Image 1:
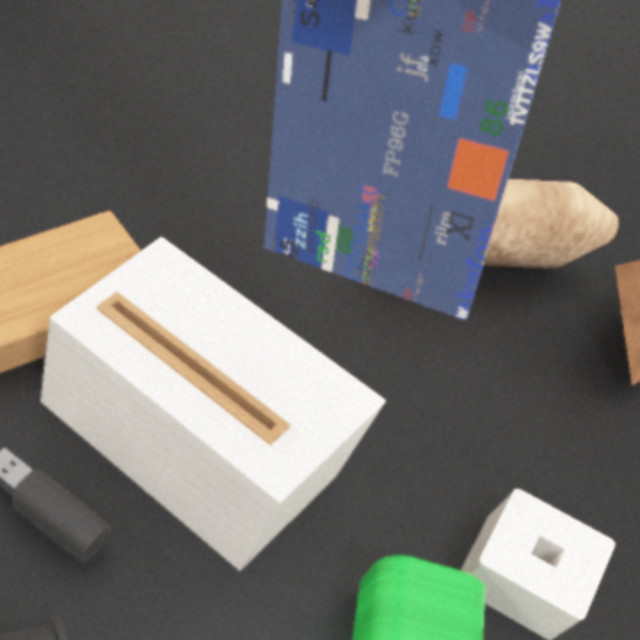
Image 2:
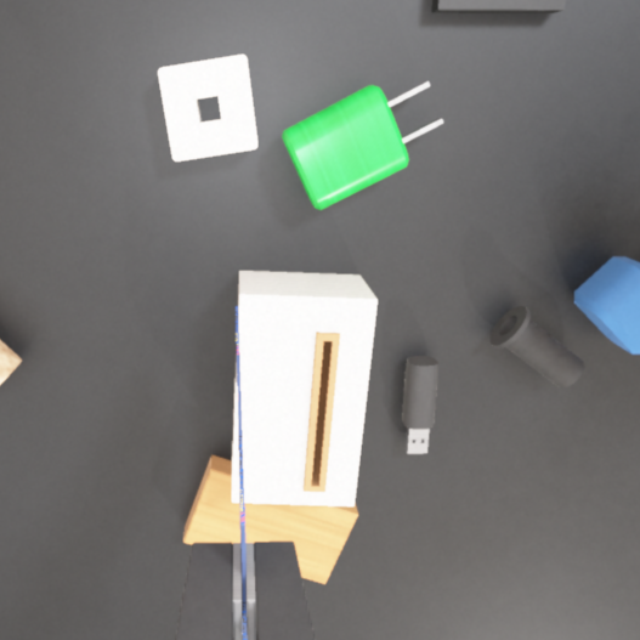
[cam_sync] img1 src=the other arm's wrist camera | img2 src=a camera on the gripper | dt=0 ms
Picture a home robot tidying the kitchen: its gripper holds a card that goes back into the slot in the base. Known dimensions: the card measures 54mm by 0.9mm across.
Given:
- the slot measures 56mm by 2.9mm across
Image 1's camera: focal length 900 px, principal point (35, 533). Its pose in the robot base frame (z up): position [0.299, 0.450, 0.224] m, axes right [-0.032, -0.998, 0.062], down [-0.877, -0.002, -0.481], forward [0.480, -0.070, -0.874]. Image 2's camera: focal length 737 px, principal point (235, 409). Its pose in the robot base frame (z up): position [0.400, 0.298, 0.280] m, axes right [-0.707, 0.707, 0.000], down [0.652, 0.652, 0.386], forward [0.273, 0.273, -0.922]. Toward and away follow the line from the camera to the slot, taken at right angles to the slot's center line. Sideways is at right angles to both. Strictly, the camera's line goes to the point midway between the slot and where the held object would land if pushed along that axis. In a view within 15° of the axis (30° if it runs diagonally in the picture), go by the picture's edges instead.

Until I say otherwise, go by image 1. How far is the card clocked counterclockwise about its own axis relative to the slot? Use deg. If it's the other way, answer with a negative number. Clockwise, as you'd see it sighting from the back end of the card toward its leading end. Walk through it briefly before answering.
Across its leading end, its midline runs from (269, 249) to (460, 317)
Matched to the slot, that would run from (272, 246) to (457, 320)
So it's rolled about 3° counterclockwise
Answer: 3

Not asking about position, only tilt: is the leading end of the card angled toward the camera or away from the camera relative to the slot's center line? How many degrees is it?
toward, 4 deg

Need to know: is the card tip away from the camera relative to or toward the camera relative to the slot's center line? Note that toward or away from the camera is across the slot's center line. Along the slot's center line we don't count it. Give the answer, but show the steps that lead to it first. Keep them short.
Image 1: leading end at (359, 281), slot at (191, 362)
Image 2: leading end at (238, 382), slot at (321, 416)
Let g be the gap along the axis, d the offset away from image 1's camera, and s the offset to the right in image 1
s ≈ 31.0 mm
In image 1 it looks 30.1 mm out along the axis: 0.66 g + 0.74 d - 0.07 s = 30.1
In image 2 it looks -22.0 mm across the axis (right is positive): -1.0 d - 0.04 s = -22.0
Solving: g = 25.6 mm, d = 20.8 mm
Answer: away

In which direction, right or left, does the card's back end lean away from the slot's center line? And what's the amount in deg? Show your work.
Leading end at (359, 281)
50 mm back along its center line: (395, 75)
If it were straight, that would be at (455, 97)
The difference has a component of 63.2 px left
At about 5.13 px/mm, that's 63.2 / 5.13 = 12.3 mm
Its back end leans asin(12.3 / 50) = 14° that way, so its leading end points right
Answer: left, 14 deg
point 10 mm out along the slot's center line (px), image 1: (199, 336)
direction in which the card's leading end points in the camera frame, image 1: [0.13, 0.62, 0.78]
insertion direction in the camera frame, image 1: [-0.06, 0.48, 0.87]
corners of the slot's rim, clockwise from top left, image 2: (323, 341), (332, 341), (319, 486), (311, 486)
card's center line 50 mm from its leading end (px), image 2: (241, 495)
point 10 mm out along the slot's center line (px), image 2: (324, 428)
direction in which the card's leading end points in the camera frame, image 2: [-0.01, -0.61, 0.79]
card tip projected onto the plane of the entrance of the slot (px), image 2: (238, 356)
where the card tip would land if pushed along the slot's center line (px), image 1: (323, 350)

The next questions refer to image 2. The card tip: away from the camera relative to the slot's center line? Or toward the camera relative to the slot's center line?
toward

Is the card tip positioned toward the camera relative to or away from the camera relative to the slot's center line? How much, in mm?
toward, 27.3 mm
